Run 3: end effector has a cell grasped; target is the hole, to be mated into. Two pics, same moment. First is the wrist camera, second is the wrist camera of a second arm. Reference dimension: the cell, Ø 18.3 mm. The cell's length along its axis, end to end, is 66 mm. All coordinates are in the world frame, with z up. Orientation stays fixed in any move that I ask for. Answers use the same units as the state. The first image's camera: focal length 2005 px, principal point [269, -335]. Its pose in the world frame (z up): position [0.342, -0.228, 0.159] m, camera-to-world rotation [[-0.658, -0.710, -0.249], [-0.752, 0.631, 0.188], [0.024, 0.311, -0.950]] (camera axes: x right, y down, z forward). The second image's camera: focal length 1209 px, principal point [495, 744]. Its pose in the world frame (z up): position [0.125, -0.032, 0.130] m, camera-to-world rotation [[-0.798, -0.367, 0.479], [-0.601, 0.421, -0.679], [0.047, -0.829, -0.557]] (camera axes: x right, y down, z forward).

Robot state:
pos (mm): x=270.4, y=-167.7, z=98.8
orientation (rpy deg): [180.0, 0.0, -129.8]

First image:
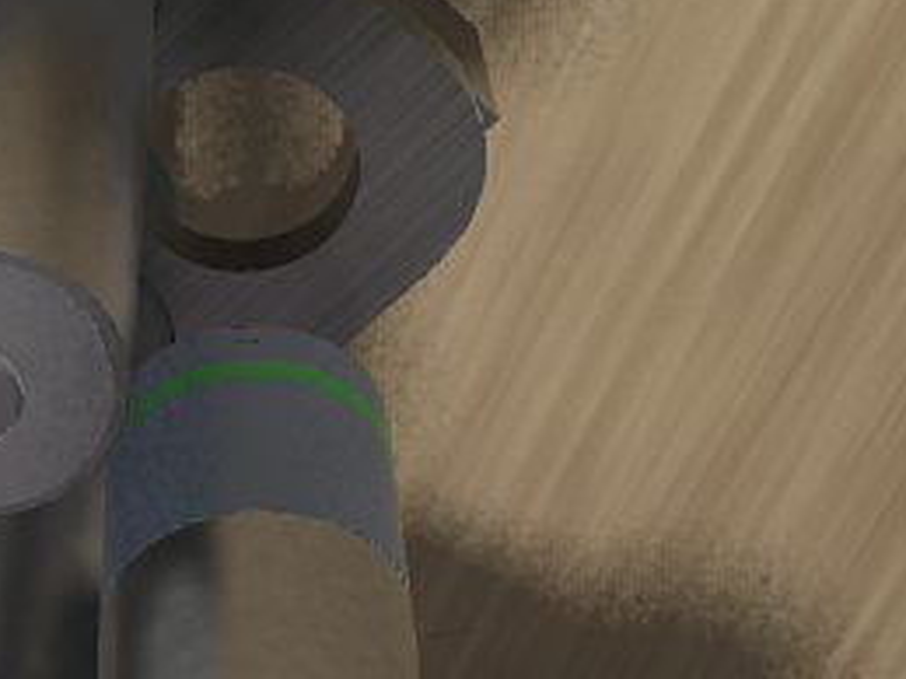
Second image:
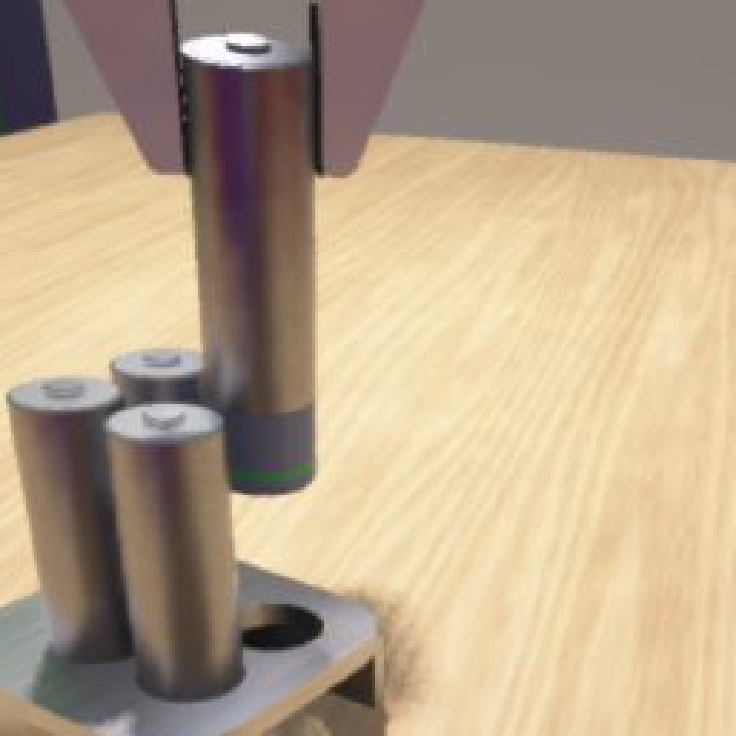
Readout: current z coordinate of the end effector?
98.8 mm
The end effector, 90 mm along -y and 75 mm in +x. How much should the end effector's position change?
x=75.0, y=-90.0, z=0.0
